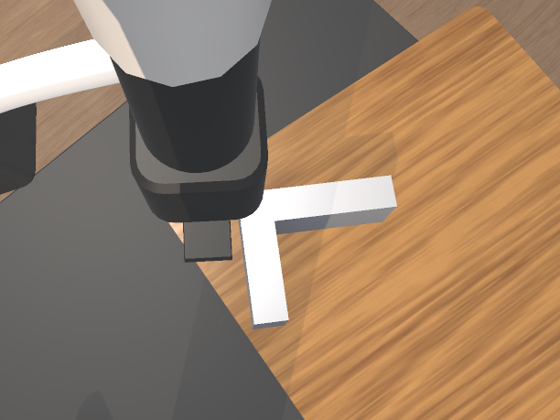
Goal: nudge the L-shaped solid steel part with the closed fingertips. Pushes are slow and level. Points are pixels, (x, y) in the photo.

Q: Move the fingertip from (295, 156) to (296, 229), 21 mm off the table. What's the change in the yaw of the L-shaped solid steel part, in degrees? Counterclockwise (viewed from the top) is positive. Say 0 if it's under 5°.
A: 0
